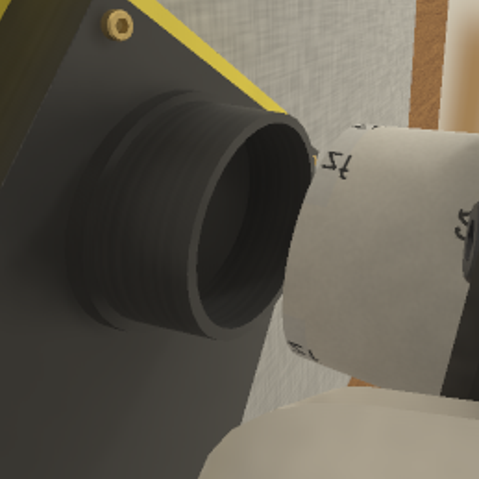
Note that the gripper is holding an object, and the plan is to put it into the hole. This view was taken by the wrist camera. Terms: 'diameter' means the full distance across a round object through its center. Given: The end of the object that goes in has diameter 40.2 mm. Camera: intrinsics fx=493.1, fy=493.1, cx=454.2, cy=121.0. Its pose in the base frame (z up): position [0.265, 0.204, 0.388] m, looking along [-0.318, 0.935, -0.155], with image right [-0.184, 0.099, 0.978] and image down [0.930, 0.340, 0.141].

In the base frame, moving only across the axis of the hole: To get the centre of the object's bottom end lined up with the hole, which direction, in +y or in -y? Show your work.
Move down in the image ≈ 0.2 mm, along [1.00, 0.06, 0.00]
Move away from the camera ≈ 13.3 mm, along [-0.06, 1.00, 0.00]
y: 0.2 × 0.06 + 13.3 × 1.0 = 13.3 mm
So: +y

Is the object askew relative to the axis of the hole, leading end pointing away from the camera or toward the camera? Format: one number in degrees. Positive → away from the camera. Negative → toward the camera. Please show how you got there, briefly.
If it were straight, the object would be seen about 71° from end-on
It's seen about 72° from end-on
Its tail end leans 72 - 71 = 1° away from the camera, so its leading end points toward the camera
So: -1

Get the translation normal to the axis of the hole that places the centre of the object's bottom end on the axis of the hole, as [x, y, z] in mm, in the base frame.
[-0.6, 13.3, 0.0]

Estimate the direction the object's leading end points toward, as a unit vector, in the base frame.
[-0.03, -0.03, -1.00]

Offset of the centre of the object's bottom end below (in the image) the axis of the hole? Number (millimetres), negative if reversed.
-0.2

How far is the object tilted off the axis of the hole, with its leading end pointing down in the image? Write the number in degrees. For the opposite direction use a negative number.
-2

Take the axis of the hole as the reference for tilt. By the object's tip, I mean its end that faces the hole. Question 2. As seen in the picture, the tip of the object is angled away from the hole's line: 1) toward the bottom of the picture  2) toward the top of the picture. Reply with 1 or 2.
2

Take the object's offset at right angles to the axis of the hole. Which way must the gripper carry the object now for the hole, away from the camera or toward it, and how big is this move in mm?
Away from the camera, 13.3 mm.

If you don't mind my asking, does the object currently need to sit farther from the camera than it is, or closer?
farther

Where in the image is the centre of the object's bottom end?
(339, 234)

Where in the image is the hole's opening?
(265, 222)

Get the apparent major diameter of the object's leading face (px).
238 px

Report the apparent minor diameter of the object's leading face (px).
74 px

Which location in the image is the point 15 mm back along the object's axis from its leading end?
(420, 252)

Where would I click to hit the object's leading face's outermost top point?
(367, 128)

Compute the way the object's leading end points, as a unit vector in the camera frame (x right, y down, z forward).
[-0.97, -0.17, 0.14]

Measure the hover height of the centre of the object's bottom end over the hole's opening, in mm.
21.4 mm

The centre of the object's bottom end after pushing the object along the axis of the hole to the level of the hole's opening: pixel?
(231, 214)

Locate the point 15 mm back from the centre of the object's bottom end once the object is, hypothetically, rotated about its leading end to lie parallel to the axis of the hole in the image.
(420, 249)

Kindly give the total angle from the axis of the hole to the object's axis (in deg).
2°
